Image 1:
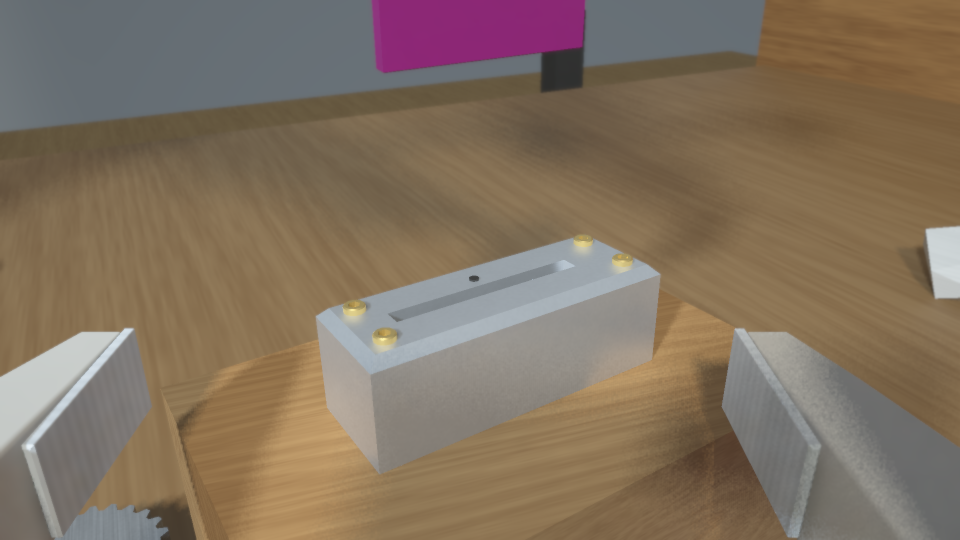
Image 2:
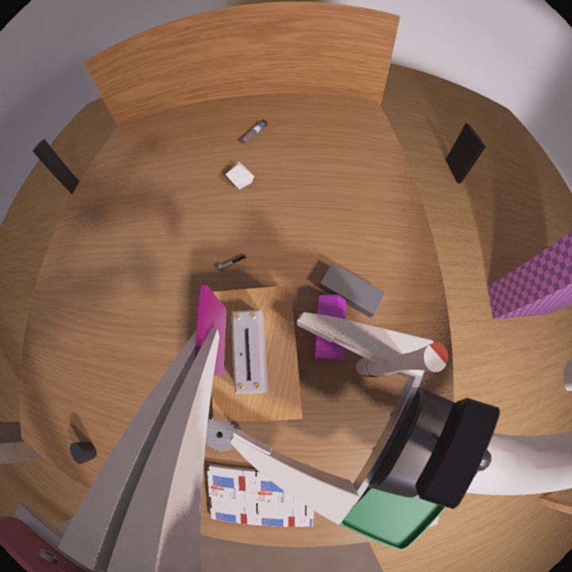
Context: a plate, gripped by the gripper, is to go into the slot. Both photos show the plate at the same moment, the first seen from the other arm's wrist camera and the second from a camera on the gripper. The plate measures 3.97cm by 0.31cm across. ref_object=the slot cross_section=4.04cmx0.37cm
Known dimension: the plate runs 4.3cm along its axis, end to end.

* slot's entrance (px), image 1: x=487, y=288
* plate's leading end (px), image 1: x=484, y=58
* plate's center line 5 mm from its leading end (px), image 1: x=485, y=28
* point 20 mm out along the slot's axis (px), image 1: x=486, y=188
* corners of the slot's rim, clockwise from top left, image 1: x=387, y=313, x=564, y=259, x=575, y=266, x=396, y=322
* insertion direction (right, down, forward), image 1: [0.01, 0.90, 0.43]
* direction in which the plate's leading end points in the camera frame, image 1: [0.00, 0.88, 0.48]
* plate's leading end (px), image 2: x=222, y=341
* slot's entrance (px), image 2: x=247, y=354
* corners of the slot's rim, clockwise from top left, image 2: x=243, y=328, x=248, y=327, x=251, y=380, x=246, y=380
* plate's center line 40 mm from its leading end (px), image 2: x=201, y=330
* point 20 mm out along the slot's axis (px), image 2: x=241, y=351
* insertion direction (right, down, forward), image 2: [0.02, 0.34, 0.94]
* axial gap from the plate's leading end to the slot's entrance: 41 mm
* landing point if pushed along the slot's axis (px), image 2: x=238, y=348
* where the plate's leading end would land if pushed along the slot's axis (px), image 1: x=487, y=269
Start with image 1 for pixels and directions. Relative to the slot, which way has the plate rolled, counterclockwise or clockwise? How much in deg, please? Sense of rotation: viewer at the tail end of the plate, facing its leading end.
clockwise, 4°
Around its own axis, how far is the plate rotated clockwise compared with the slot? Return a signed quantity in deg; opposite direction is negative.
4
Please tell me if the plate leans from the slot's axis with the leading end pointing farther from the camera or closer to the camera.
farther
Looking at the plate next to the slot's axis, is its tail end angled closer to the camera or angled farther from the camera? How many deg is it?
closer, 4°
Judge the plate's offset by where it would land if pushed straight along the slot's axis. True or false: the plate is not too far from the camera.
False
